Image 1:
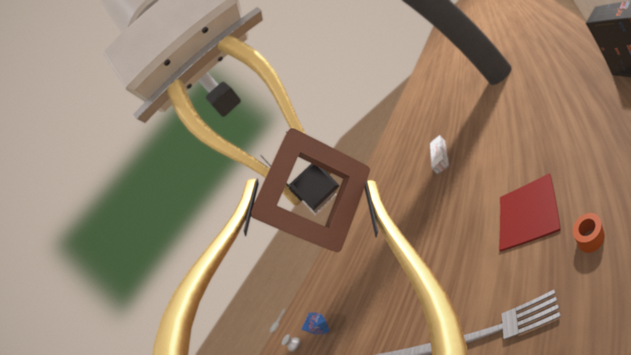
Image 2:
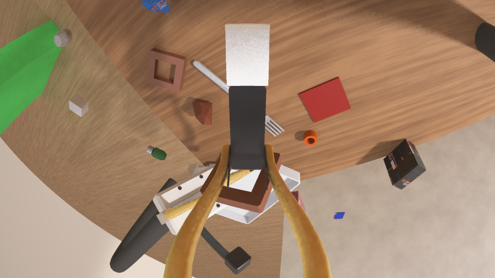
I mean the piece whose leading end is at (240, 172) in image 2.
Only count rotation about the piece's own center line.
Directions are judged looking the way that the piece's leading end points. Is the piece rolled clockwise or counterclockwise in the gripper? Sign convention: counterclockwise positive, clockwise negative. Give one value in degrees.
-22
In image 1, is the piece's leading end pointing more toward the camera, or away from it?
Away
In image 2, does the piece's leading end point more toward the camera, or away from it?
Toward
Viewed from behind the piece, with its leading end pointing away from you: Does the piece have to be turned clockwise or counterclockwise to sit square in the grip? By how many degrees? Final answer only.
22° counterclockwise
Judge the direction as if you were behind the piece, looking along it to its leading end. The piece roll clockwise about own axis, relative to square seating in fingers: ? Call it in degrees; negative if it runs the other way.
22
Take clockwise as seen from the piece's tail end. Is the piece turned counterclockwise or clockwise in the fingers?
Clockwise
